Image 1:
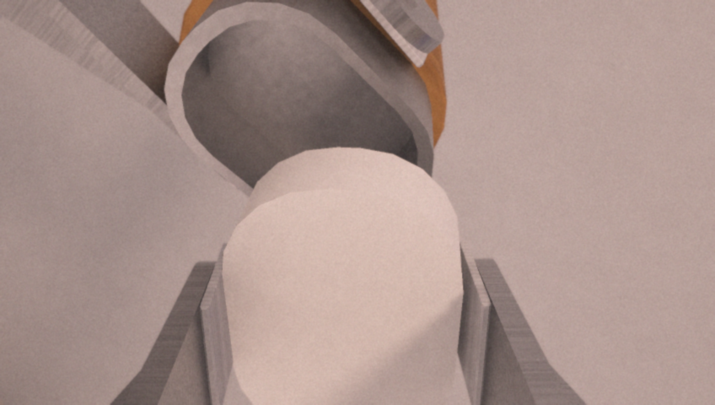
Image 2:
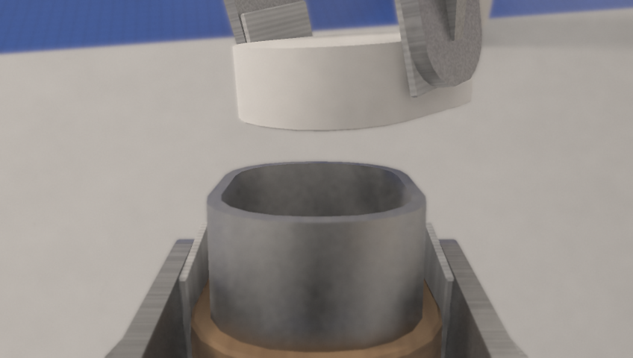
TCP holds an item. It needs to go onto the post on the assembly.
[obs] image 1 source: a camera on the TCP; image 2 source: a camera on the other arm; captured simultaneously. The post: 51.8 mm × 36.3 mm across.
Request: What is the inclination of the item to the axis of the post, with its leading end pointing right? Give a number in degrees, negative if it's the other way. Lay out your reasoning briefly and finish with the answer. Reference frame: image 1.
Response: Leading end at [350, 279]
10 mm back along its center line: [344, 313]
If it were straight, that would be at [346, 318]
The difference has a component of 2.5 px left
At about 5.75 px/mm, that's 2.5 / 5.75 = 0.4 mm
Its tail end leans asin(0.4 / 10) = 2° that way, so its leading end points right
Final answer: 2
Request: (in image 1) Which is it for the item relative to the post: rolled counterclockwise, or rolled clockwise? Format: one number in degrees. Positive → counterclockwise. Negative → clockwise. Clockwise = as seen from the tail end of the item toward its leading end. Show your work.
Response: Across its leading end, its midline runs from [248, 273] to [455, 285]
Matched to the post, that would run from [280, 329] to [429, 221]
So it's rolled about 44° clockwise
Final answer: -44
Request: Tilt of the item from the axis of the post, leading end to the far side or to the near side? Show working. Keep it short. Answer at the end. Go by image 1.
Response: If it were straight, the item would be seen about 43° from end-on
It's seen about 37° from end-on
Its tail end leans 43 - 37 = 6° to the near side, so its leading end points to the far side
Final answer: far side
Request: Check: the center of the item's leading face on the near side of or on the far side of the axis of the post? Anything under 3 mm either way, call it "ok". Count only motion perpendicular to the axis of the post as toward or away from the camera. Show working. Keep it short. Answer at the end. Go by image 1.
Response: Image 1: leading end at [350, 279], post at [302, 135]
Image 2: leading end at [359, 106], post at [316, 184]
Let g be the gap along the axis, d the offset away from image 1's camera, and s the offset to the right in image 1
s ≈ 13.4 mm
In image 1 it looks 23.4 mm out along the axis: 0.52 g + 0.85 d - 0.09 s = 23.4
In image 2 it looks 17.0 mm out along the axis: 0.98 g + 0.12 d + 0.16 s = 17.0
Solving: g = 12.6 mm, d = 21.3 mm
Final answer: far side
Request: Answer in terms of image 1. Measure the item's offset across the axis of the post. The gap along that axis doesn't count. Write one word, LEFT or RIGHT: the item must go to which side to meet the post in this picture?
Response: LEFT
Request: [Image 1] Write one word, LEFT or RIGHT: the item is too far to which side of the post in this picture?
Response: RIGHT
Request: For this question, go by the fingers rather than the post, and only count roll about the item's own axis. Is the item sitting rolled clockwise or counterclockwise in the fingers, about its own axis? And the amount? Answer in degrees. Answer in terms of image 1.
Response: 0 deg
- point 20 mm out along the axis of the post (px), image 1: [284, 199]
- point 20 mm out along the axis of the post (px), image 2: [316, 72]
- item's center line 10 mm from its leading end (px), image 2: [358, 59]
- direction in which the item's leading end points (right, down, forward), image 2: [0.05, 0.96, 0.28]
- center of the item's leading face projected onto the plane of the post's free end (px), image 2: [358, 163]
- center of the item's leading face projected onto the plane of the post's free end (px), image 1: [355, 236]
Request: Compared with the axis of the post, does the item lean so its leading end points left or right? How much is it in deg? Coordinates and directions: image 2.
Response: right, 3 deg
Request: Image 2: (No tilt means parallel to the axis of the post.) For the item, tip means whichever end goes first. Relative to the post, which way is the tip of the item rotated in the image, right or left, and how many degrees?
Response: Right, 3 degrees
